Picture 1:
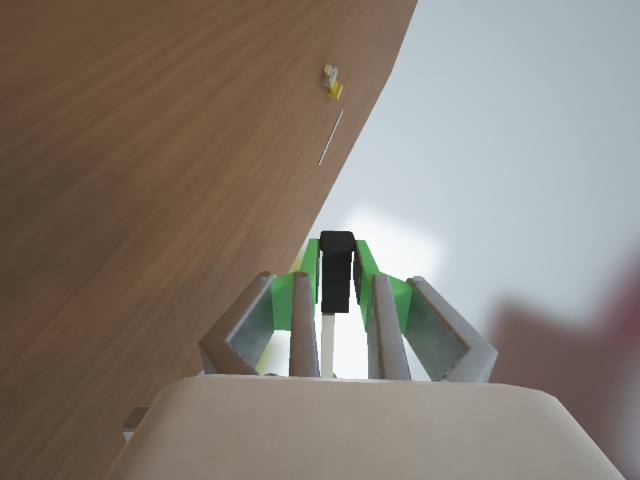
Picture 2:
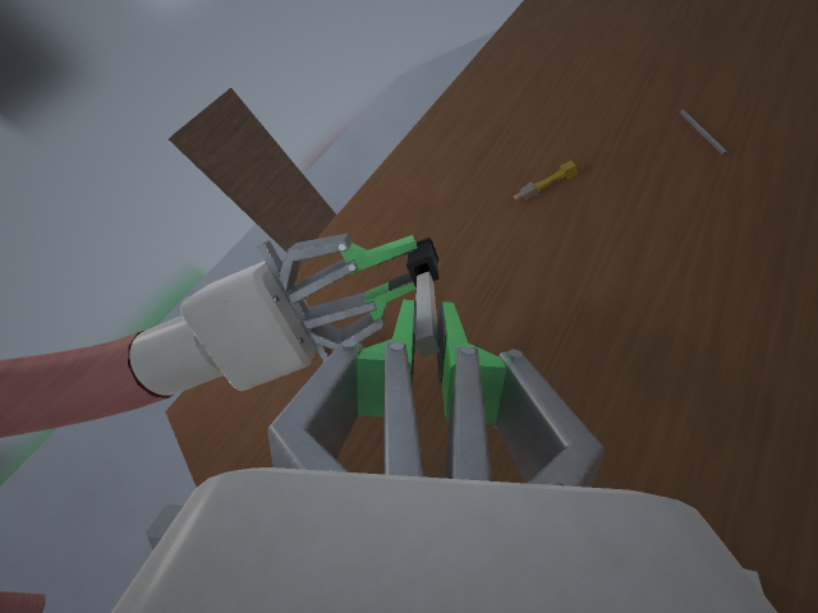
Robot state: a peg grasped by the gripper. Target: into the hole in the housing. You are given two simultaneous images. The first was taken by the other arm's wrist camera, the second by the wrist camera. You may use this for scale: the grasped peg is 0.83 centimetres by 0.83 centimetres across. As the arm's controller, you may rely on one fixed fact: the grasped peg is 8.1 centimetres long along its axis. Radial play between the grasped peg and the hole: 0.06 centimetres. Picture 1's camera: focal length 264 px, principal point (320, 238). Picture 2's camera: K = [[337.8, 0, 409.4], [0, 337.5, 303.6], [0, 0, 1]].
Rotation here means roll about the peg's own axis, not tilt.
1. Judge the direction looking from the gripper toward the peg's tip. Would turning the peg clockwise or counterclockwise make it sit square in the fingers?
Clockwise

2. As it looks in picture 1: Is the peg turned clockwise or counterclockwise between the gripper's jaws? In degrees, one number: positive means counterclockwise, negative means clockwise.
-25
